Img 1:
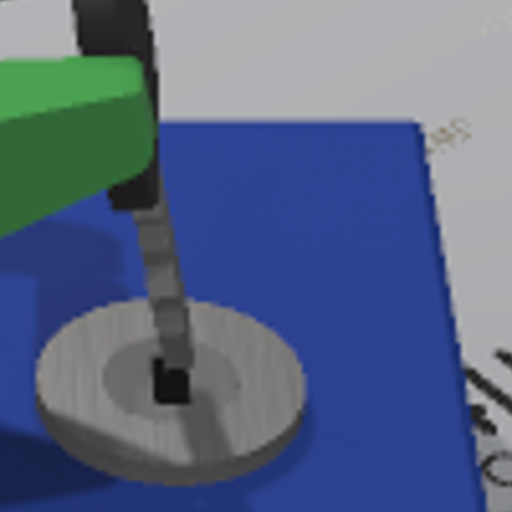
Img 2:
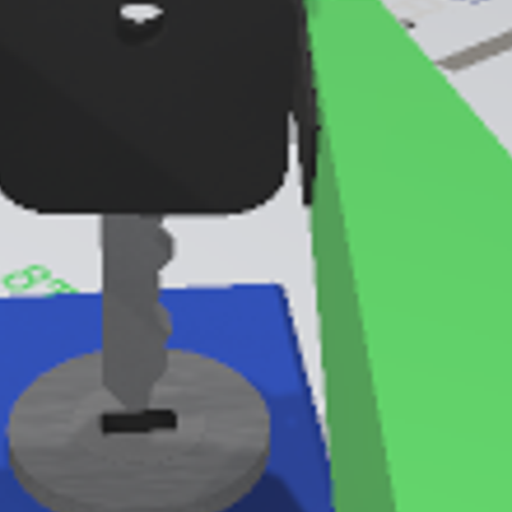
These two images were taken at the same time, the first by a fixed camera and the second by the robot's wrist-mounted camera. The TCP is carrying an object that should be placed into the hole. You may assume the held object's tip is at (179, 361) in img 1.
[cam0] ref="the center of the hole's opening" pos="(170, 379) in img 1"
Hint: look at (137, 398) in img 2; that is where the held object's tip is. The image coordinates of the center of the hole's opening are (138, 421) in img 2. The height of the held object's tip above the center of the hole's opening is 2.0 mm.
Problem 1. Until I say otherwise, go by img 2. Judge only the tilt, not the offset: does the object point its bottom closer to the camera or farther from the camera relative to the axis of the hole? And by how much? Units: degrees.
12° farther

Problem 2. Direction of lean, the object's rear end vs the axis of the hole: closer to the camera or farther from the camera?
Closer
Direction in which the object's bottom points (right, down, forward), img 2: [0.00, 0.79, 0.61]

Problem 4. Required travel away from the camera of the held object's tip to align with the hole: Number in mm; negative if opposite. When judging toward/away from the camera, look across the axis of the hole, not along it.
-1
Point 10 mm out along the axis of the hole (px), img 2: (136, 329)
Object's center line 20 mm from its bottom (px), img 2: (138, 236)

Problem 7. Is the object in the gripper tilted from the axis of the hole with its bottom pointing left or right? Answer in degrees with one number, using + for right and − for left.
-1

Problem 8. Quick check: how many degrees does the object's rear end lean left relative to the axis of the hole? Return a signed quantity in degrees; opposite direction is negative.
-1
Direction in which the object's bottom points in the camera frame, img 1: [0.23, 0.74, 0.63]
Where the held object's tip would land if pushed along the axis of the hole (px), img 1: (178, 379)
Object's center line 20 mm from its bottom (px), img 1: (145, 185)
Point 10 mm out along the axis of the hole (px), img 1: (177, 290)
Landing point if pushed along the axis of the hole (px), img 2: (138, 417)
